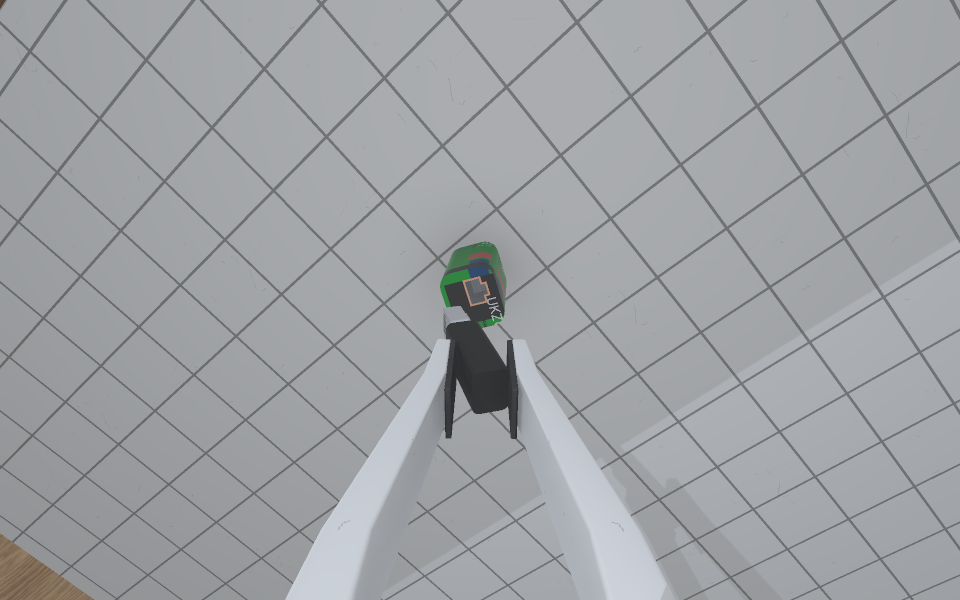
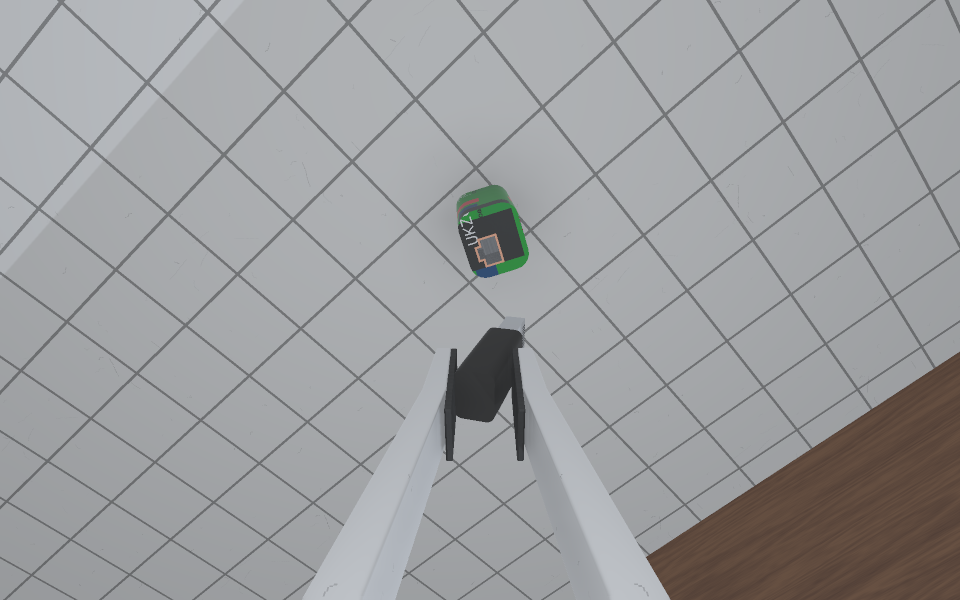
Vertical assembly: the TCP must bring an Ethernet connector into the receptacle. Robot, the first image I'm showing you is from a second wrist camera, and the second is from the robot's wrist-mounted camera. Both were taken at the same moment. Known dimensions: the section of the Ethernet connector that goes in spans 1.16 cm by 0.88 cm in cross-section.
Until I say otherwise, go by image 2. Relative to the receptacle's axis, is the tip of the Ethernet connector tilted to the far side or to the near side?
far side
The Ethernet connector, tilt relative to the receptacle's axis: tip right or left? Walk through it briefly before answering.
Tip at (515, 332)
30 mm back along its center line: (492, 368)
If it were straight, that would be at (527, 375)
The difference has a component of 32.6 px left
At about 3.33 px/mm, that's 32.6 / 3.33 = 9.8 mm
Its rear end leans asin(9.8 / 30) = 19° that way, so its tip points right
=> right
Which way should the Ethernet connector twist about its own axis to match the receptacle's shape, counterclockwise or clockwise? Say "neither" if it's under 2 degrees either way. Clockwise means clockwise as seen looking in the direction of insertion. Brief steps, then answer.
Across its tip, its midline runs from (503, 331) to (527, 333)
Matched to the receptacle, that would run from (504, 334) to (527, 330)
So it's rolled about 17° clockwise
=> counterclockwise
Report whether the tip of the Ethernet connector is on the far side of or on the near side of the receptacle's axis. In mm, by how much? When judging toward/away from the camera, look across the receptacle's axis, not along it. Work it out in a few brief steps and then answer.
Image 2: tip at (515, 332), receptacle at (490, 250)
Image 1: tip at (451, 320), receptacle at (475, 291)
Let g be the gap along the axis, d the offset away from image 2's camera, and s the offset to the right in image 2
s ≈ 1.0 mm
In image 2 it looks 29.9 mm out along the axis: 0.3 g + 0.95 d - 0.01 s = 29.9
In image 1 it looks 12.4 mm out along the axis: 0.37 g - 0.84 d + 0.41 s = 12.4
Solving: g = 60.5 mm, d = 12.4 mm
=> 12.4 mm to the far side
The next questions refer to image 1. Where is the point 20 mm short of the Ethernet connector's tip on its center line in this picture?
(466, 346)
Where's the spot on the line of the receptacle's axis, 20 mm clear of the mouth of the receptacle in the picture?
(471, 307)
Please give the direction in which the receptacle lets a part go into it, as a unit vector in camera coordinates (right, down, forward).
[0.07, -0.37, 0.93]
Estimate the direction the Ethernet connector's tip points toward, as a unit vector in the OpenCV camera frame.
[-0.29, -0.41, 0.87]
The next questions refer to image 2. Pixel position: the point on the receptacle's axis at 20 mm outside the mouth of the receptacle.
(494, 264)
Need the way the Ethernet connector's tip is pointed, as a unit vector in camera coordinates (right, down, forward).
[0.30, -0.31, 0.90]
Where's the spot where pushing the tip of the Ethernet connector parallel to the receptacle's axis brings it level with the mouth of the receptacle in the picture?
(499, 274)
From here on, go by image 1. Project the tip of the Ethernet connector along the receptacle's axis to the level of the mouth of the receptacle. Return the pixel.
(466, 268)
